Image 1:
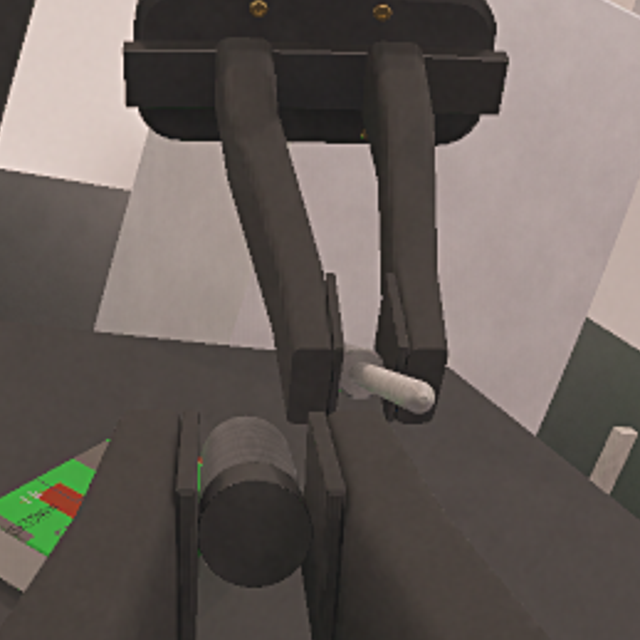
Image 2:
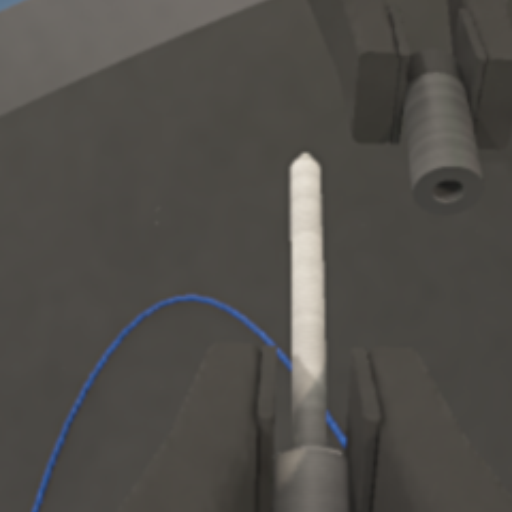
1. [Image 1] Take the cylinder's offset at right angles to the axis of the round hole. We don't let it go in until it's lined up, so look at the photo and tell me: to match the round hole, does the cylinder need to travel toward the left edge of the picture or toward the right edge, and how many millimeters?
Toward the left edge, 25 mm
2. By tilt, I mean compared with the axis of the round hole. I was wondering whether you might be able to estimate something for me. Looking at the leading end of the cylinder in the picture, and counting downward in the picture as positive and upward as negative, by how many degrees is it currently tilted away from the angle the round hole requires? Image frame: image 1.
-6°
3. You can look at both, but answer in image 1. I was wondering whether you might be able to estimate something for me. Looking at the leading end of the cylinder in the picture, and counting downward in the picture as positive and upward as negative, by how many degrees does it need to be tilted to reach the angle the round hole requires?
+6°
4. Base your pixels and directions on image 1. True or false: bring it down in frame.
True
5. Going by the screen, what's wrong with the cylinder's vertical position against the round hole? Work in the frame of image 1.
It's high
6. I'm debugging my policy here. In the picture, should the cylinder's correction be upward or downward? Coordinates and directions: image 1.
Downward
